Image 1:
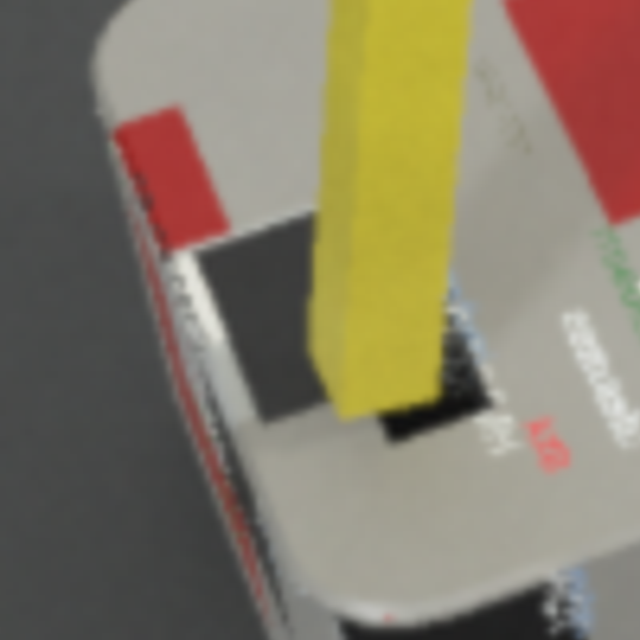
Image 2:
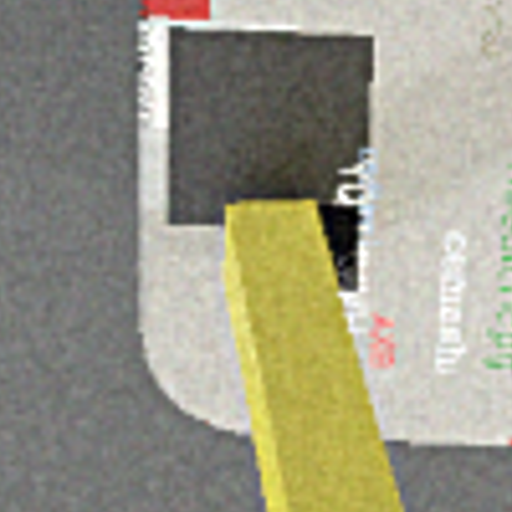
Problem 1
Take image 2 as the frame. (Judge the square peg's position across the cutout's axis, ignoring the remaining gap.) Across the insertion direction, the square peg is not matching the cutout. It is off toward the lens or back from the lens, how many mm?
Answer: Toward the lens, 1 mm.
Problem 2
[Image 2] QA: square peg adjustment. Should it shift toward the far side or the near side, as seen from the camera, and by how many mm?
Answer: Far side, 1 mm
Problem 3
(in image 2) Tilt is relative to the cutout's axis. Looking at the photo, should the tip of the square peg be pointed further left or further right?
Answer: It should be pointed further right.
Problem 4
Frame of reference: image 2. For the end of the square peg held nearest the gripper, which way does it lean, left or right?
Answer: right
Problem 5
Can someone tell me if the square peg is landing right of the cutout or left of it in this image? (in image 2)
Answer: It's landing left of it.
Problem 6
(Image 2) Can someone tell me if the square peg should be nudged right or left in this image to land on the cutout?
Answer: It should be nudged right.
